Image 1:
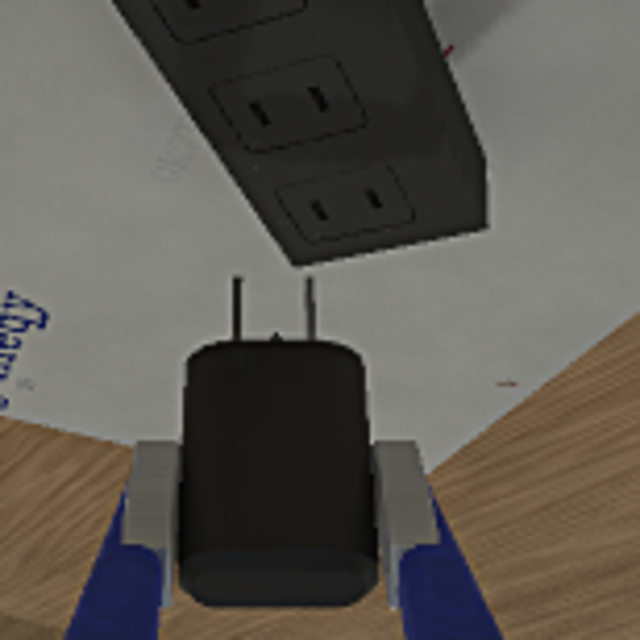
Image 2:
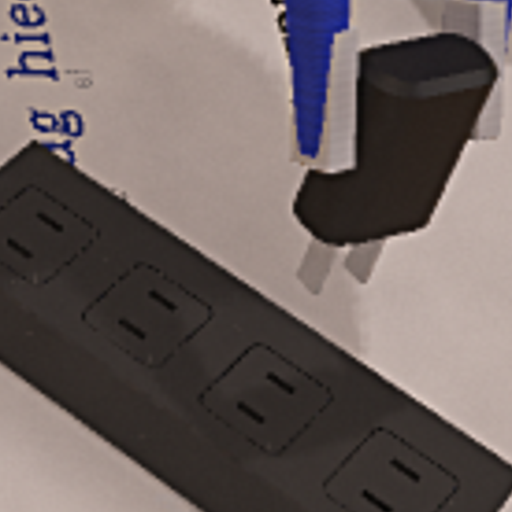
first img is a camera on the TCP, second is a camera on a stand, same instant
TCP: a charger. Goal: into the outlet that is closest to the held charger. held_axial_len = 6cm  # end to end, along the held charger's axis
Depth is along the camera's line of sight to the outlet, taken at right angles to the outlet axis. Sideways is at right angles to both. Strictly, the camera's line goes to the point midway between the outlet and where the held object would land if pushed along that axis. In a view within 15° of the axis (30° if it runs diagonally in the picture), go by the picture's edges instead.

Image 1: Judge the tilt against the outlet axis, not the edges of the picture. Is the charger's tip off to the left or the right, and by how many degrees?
The left, 4°
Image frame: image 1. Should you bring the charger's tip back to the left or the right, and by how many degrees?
The right, 4°
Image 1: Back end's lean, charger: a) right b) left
a
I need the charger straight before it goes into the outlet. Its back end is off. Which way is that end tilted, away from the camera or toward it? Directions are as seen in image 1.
Toward the camera.
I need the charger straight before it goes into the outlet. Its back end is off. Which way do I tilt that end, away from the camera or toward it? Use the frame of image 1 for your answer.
Away from the camera.
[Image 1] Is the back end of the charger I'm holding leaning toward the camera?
Yes.
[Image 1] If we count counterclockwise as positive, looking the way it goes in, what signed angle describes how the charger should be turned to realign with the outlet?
24°
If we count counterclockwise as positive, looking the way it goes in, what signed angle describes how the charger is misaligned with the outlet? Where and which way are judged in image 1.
-24°
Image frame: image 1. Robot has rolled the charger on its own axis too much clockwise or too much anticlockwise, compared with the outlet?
clockwise
